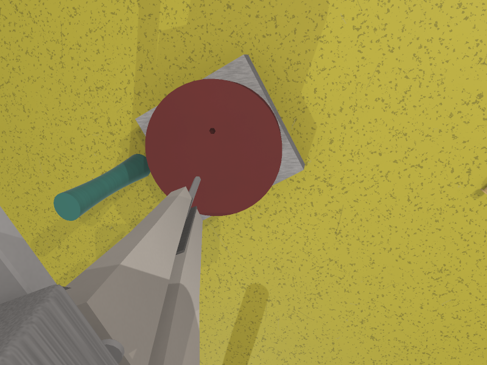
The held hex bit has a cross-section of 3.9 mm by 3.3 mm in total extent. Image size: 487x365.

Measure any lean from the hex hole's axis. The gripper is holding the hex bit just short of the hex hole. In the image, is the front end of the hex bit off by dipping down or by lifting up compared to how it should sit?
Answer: up

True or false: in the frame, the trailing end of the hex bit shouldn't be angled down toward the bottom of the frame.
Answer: True

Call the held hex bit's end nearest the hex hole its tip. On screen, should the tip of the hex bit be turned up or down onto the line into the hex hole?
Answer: down

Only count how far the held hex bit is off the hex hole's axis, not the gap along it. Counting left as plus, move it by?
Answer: -1.7 mm

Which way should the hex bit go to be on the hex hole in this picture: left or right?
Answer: right

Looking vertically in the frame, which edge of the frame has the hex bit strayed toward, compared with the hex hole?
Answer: The bottom edge

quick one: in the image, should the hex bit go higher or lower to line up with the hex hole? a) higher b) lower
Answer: a

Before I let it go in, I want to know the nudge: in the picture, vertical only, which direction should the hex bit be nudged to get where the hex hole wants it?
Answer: Up

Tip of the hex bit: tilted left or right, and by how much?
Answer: Left by 5.2°

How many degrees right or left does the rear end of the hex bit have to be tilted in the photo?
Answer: 5.2° left.
